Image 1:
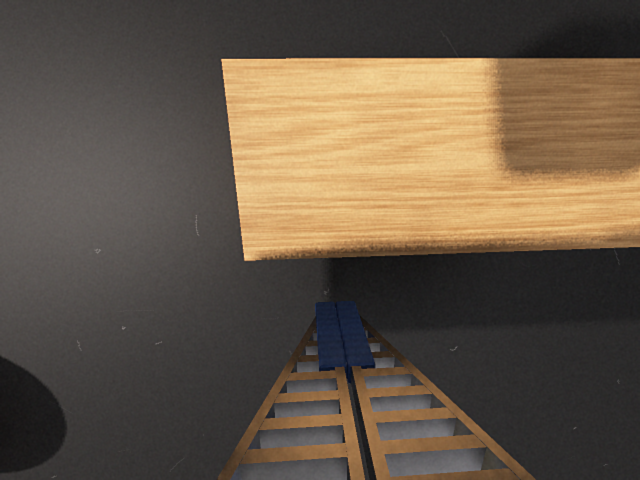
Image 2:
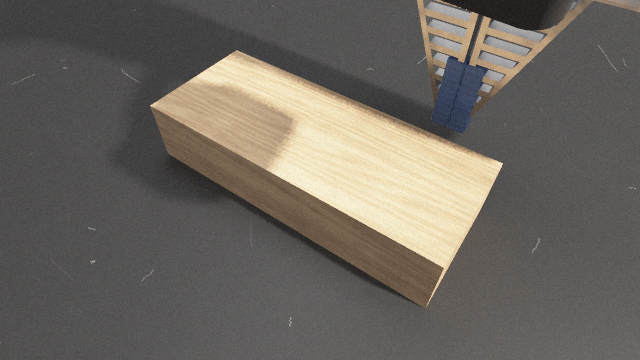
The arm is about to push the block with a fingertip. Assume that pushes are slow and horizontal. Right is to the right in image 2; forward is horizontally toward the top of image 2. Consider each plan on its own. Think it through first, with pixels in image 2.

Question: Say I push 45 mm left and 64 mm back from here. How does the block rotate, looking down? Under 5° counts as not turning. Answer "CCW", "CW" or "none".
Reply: Center of mass: (315, 158)
Path: (449, 123) to (362, 238)
Looking along the push, its line passes 37 mm left of the center of mass.
Pushing on the left turns it clockwise.
Answer: CW

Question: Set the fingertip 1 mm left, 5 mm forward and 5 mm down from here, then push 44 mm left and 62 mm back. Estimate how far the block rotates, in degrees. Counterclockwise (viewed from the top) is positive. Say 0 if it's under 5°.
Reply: Center of mass: (315, 158)
Path: (442, 124) to (360, 231)
Looking along the push, its line passes 34 mm left of the center of mass.
Pushing on the left turns it clockwise.
Answer: -32

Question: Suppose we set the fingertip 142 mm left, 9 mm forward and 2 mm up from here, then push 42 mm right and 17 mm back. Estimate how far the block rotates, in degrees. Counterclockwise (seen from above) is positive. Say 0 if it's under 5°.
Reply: Center of mass: (315, 158)
Path: (146, 105) to (230, 130)
The line of the push goes through the center of mass.
That leaves almost no lever to turn it.
Answer: 0

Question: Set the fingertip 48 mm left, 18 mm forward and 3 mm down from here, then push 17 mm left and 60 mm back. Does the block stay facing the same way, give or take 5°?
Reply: Center of mass: (315, 158)
Path: (343, 103) to (307, 195)
Looking along the push, its line passes 2 mm left of the center of mass.
That leaves almost no lever to turn it.
Answer: Yes

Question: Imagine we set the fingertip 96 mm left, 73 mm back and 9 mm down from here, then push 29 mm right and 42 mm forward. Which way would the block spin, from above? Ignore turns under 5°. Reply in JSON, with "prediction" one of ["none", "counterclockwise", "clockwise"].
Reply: Center of mass: (315, 158)
Path: (220, 272) to (304, 185)
The line of the push goes through the center of mass.
That leaves almost no lever to turn it.
Answer: {"prediction": "none"}

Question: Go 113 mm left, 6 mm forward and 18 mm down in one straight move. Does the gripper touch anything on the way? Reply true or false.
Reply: Path of the gripper's tip: (449, 123) to (216, 141)
Height above the table: 13 mm to -5 mm
After 49 mm, a finger hits the block at (340, 95).
Answer: true

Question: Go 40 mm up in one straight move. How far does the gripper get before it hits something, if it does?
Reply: Path of the gripper's tip: (449, 123) to (473, 46)
Height above the table: 13 mm to 53 mm
Nothing is in the way.
Answer: All the way

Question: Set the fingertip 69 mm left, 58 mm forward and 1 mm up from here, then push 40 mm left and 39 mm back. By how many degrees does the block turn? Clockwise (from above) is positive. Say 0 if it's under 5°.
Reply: Center of mass: (315, 158)
Path: (303, 52) to (221, 95)
Looking along the push, its line passes 63 mm right of the center of mass.
Pushing on the right turns it counterclockwise.
Answer: -14
